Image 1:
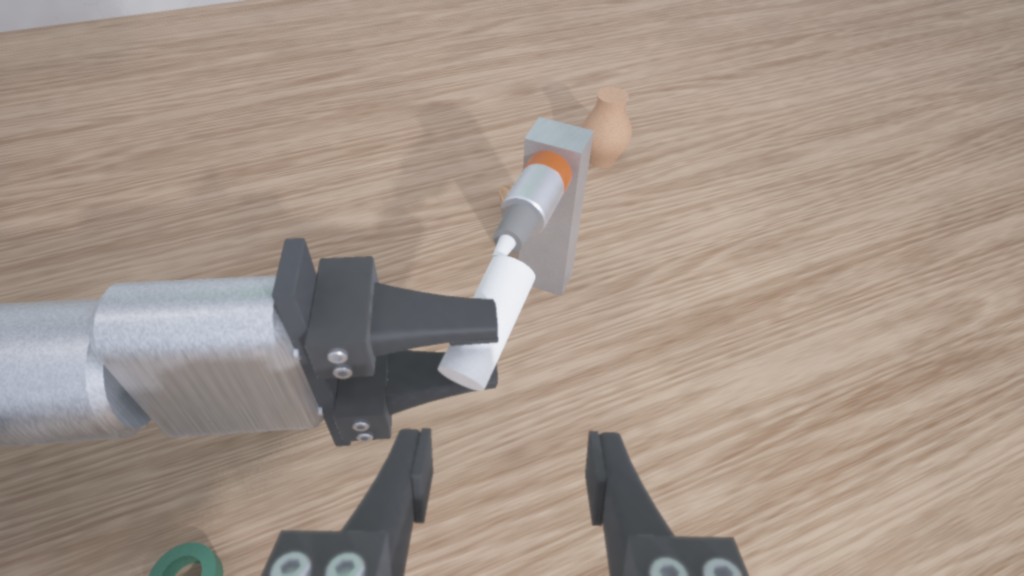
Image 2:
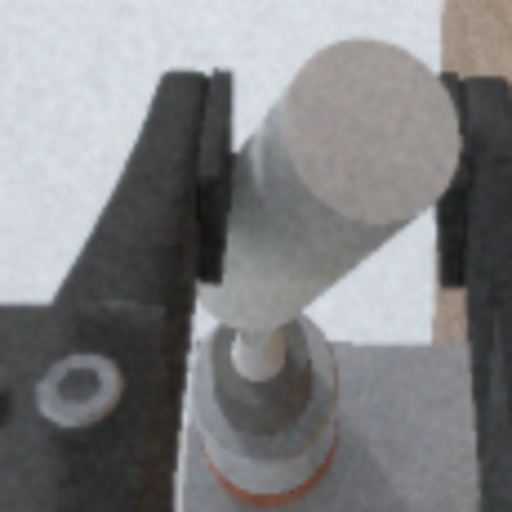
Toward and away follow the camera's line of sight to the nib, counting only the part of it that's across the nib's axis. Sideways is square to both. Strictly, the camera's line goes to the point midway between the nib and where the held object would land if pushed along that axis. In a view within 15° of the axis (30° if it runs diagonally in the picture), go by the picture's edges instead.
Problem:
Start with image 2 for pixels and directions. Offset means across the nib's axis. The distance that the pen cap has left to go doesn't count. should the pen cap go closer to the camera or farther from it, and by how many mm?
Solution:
closer to the camera, 7.8 mm
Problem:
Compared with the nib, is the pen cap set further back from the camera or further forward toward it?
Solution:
Further back
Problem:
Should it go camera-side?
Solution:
Yes.
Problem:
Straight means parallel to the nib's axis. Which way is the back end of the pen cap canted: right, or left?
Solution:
It's canted right.
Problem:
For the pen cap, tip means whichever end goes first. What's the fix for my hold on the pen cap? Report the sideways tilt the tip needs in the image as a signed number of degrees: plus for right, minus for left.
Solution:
16°
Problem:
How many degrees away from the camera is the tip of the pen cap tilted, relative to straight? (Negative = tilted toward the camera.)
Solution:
5°
